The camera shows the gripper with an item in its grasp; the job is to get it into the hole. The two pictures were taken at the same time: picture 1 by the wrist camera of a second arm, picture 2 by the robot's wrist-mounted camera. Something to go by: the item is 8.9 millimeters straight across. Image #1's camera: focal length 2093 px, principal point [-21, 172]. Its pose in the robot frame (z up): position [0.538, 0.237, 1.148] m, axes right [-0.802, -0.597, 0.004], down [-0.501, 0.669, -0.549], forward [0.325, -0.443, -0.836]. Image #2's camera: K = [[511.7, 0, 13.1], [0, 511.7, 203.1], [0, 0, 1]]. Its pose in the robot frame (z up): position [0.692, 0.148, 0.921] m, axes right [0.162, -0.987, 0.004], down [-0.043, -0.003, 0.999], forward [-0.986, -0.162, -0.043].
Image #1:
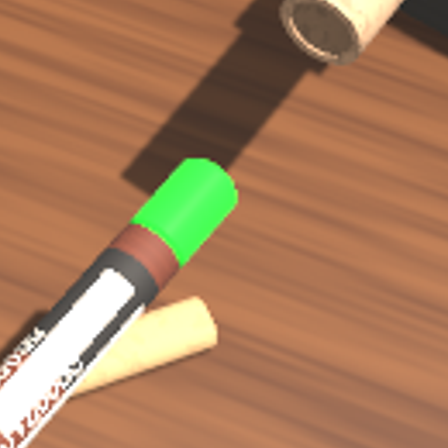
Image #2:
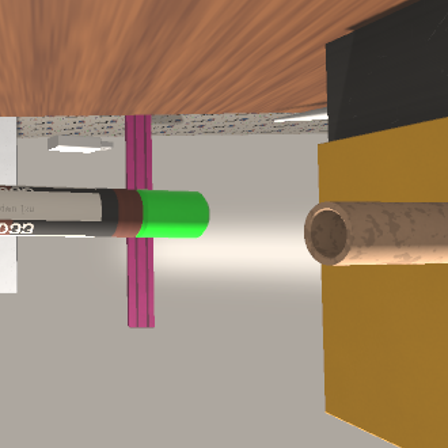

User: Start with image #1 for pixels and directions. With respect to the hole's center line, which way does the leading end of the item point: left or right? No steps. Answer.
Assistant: Right
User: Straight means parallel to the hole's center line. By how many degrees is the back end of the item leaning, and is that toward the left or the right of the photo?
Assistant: 2°, toward the left.
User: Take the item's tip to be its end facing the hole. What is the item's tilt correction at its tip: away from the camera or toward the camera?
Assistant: The tip needs 2° away from the camera.
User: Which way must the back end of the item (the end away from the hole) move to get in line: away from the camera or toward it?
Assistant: Toward it
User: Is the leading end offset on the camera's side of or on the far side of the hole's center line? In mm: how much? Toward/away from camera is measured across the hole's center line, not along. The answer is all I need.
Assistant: 3.4 mm to the far side
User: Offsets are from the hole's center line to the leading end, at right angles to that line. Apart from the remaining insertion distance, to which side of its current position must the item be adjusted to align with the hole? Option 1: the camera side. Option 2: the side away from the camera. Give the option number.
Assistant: 1
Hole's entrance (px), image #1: [320, 29]
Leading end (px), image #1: [213, 178]
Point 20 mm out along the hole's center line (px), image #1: [240, 127]
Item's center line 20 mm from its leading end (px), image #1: [121, 282]
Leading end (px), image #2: [199, 214]
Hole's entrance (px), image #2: [326, 233]
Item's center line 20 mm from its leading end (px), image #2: [100, 212]
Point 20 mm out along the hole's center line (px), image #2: [233, 234]
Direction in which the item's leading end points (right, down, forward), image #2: [0.98, 0.03, 0.20]
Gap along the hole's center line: 26.7 mm
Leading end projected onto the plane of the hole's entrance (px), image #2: [323, 214]
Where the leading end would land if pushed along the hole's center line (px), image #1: [320, 48]
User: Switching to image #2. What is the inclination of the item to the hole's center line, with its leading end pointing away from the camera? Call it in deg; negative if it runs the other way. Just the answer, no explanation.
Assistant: 2
